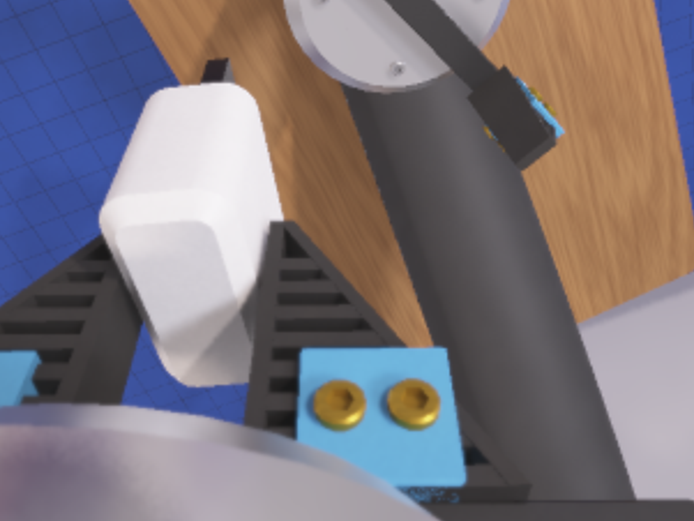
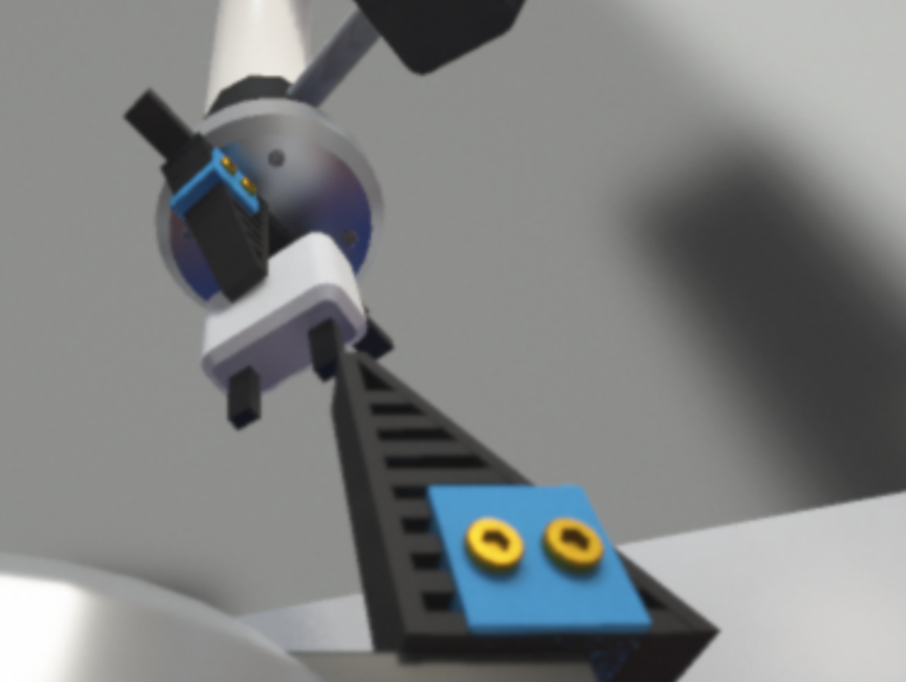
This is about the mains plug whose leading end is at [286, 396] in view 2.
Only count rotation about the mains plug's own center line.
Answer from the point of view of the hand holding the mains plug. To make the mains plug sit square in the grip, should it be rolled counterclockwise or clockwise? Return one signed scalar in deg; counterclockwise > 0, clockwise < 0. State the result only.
-6
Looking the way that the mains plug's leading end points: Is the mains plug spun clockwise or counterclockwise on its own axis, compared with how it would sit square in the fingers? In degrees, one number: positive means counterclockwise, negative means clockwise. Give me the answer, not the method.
6
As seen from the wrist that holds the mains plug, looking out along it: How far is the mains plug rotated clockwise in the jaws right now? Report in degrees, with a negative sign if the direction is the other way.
-6
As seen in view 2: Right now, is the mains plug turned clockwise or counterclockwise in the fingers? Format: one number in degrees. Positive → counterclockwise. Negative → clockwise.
-6
